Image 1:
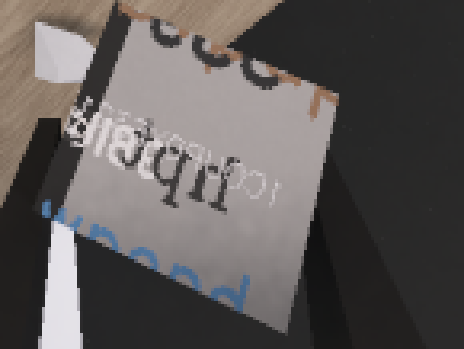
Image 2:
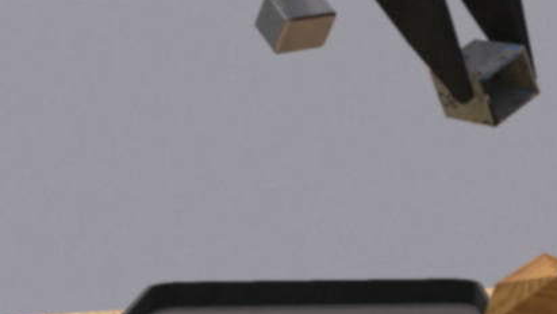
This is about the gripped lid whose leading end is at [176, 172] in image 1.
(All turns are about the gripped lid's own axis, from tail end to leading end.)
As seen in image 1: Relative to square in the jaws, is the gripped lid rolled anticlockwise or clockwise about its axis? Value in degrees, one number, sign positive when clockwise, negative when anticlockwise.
+20
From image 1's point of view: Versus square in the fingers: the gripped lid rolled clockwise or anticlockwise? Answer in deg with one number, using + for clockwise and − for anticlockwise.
+20
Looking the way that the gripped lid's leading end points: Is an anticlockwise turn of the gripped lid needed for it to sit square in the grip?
yes
